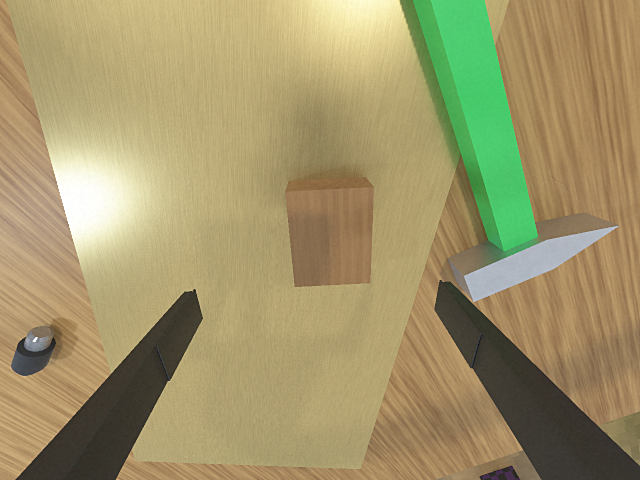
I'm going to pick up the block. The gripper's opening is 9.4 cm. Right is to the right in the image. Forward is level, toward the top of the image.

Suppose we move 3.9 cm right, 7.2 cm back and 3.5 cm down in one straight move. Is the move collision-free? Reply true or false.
true

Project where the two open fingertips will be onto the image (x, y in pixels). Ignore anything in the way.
(304, 361) and (454, 355)

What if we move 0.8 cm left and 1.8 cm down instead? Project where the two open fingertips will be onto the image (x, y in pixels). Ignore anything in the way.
(196, 278) and (402, 271)

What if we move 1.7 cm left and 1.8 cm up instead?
(128, 337) and (407, 326)
